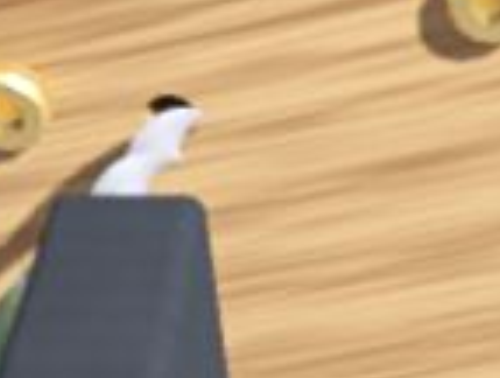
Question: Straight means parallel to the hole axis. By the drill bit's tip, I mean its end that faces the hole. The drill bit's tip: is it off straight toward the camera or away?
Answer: Away, by 15°.
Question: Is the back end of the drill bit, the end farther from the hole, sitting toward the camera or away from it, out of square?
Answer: Toward the camera
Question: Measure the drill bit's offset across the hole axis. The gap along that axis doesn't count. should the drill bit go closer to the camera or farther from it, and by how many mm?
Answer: farther from the camera, 0.9 mm
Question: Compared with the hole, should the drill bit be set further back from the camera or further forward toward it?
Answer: Further back
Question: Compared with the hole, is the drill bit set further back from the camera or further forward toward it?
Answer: Further forward
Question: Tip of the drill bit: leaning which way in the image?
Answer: Right
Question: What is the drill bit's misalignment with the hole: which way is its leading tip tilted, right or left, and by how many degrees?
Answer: Right, 9 degrees
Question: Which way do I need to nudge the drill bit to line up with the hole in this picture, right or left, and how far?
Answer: Left, 0.7 mm
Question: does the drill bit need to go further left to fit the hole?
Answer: yes
